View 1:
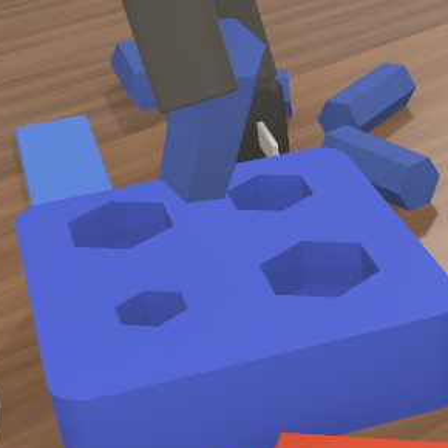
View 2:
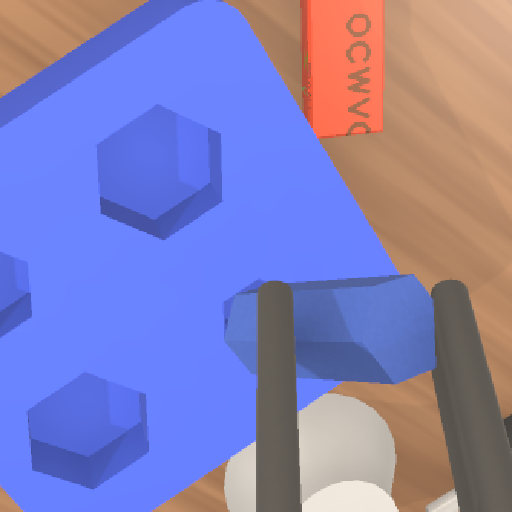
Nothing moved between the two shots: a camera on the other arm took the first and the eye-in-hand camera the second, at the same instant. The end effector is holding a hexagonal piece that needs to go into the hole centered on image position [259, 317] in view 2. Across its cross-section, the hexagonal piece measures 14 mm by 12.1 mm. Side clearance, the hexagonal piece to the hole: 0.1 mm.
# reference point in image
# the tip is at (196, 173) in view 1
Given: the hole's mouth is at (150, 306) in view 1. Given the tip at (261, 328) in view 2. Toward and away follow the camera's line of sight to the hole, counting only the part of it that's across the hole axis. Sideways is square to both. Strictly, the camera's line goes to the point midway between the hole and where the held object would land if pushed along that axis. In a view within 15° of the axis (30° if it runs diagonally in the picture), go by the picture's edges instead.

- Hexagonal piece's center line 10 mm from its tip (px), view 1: (204, 137)
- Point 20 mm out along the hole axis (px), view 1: (131, 211)
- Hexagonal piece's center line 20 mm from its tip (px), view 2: (346, 328)
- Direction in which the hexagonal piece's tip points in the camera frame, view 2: [-0.52, 0.16, 0.84]
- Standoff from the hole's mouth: 25 mm
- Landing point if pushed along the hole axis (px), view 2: (224, 264)
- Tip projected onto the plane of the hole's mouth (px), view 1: (215, 292)

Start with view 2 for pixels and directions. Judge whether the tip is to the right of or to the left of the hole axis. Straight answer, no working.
Left

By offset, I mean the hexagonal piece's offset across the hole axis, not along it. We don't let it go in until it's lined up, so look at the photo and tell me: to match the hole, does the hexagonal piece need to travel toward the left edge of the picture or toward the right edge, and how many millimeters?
Toward the right edge, 1 mm

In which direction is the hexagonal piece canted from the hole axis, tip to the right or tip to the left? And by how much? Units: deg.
29° left

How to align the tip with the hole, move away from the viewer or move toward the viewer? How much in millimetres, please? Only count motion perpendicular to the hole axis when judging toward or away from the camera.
13 mm away

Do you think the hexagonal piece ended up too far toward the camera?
Yes

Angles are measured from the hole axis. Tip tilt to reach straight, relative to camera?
12° toward the camera.

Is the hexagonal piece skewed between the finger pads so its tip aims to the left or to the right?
Left

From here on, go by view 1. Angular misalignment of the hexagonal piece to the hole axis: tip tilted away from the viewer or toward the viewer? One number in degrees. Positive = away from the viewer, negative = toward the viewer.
29

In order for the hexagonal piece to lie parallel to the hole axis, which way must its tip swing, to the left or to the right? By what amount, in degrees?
12° right
